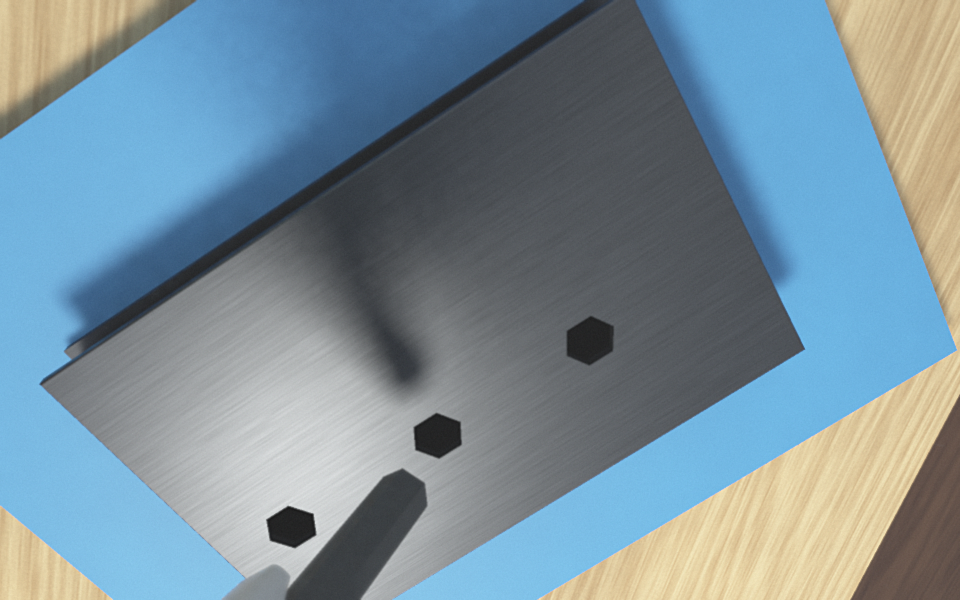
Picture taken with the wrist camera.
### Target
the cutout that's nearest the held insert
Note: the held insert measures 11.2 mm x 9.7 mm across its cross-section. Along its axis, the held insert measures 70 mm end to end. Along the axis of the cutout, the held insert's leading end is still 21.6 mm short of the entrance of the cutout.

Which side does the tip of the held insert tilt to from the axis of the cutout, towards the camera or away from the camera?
away
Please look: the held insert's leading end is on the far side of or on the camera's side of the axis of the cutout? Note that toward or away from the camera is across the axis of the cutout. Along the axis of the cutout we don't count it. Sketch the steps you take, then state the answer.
Tip at x=405, y=491, cutout at x=437, y=436
Gap along the axis ≈ 21.6 mm
Pushed straight in, it lands at x=399, y=435
Its miss has a component of 7.0 px towards the camera
Scale that way ≈ 3.61 px/mm
Offset = 7.0 / 3.61 = 1.9 mm
So: camera's side
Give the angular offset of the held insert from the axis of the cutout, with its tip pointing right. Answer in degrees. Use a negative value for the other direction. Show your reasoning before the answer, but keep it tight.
Tip at x=405, y=491
30 mm back along its center line: x=330, y=586
If it were straight, that would be at x=416, y=595
The difference has a component of 84.5 px left
At about 5.79 px/mm, that's 84.5 / 5.79 = 14.6 mm
Its tail end leans asin(14.6 / 30) = 29° that way, so its tip points right
So: 29
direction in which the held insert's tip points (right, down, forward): [0.35, -0.35, 0.87]
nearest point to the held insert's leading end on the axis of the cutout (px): x=448, y=491
